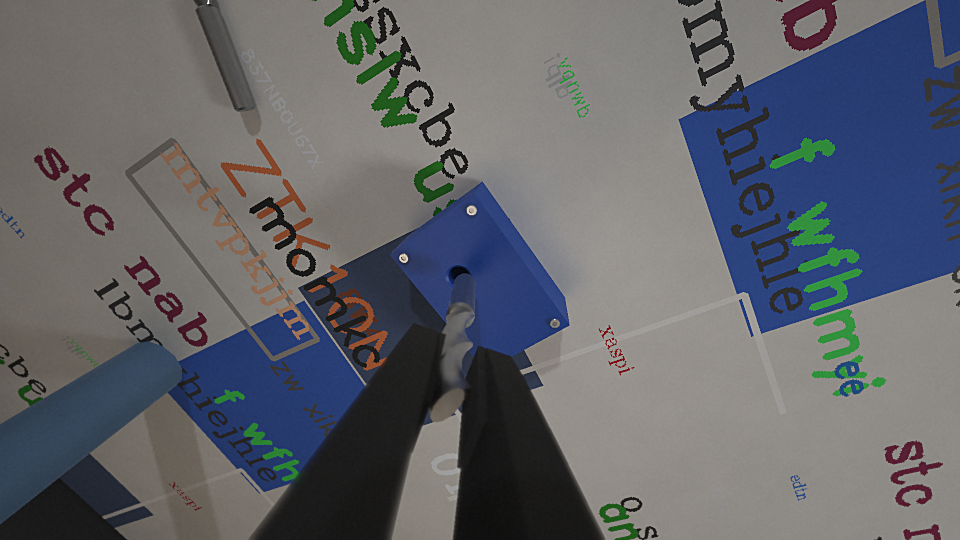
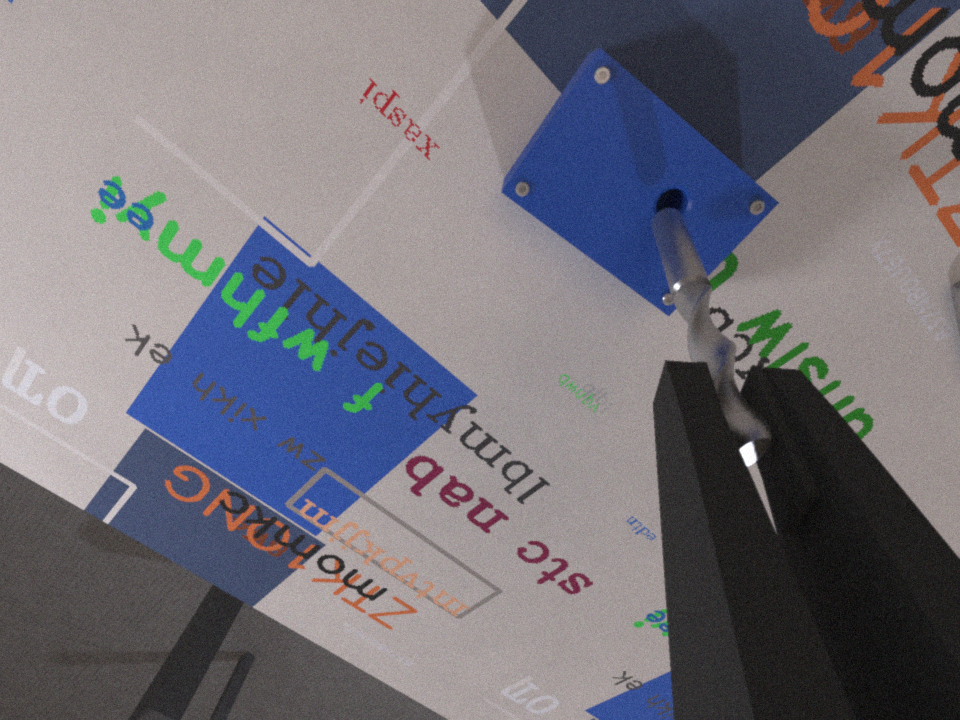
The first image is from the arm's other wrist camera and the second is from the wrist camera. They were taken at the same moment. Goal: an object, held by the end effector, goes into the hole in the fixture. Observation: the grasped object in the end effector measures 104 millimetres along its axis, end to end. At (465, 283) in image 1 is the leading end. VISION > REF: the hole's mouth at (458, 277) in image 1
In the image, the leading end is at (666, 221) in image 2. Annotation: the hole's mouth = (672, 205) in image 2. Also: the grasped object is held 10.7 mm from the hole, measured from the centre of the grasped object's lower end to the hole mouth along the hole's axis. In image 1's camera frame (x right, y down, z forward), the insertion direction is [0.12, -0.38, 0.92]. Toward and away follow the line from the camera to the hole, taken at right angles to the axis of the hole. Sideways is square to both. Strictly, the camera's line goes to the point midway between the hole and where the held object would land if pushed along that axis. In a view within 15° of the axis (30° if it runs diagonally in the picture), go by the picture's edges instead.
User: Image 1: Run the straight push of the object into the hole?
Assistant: Not yet. Swing the object's tail end 3.0° left and 11.4° away from the camera, pivoting on its leading end. Move the object 4.0 mm left and 3.5 mm away from the camera. Then guide it straight in.
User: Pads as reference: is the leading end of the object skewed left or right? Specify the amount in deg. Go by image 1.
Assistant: 0.0°
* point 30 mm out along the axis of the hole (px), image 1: (446, 304)
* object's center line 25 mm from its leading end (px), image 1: (462, 298)
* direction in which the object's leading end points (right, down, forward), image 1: [0.00, -0.22, 0.98]
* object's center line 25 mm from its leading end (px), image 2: (678, 255)
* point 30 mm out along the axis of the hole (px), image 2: (698, 224)
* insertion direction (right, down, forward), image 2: [0.07, -0.48, 0.87]
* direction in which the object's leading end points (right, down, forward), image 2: [0.13, -0.64, 0.76]
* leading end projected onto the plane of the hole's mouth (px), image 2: (659, 214)
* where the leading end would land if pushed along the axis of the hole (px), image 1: (468, 274)
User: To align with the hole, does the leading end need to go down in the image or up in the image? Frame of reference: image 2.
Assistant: up
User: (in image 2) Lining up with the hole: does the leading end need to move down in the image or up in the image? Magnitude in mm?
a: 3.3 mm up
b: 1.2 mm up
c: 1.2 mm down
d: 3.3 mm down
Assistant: a
